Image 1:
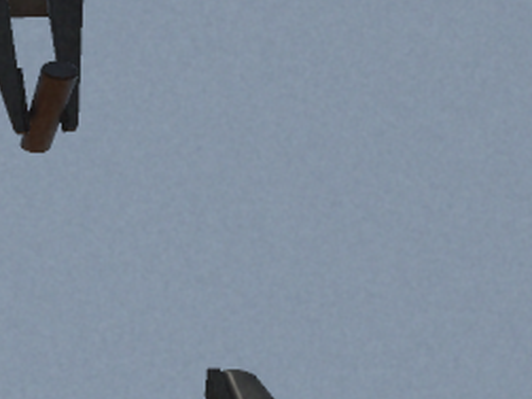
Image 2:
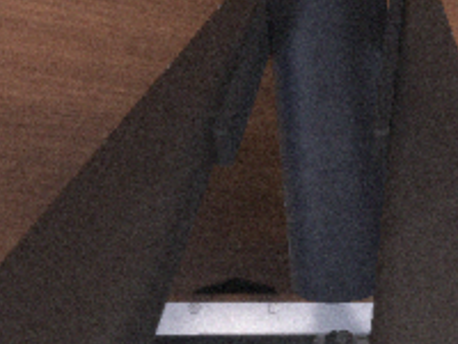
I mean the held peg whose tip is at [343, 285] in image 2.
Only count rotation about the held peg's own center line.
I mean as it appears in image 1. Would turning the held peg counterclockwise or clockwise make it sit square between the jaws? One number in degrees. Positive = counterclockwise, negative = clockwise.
7.5

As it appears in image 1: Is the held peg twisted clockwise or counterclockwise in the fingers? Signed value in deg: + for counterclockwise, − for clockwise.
-7.5

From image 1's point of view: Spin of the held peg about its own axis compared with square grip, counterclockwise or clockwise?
clockwise

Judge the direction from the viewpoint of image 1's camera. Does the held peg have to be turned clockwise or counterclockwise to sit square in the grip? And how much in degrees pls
counterclockwise, 7.5 degrees

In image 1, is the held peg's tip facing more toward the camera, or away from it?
toward
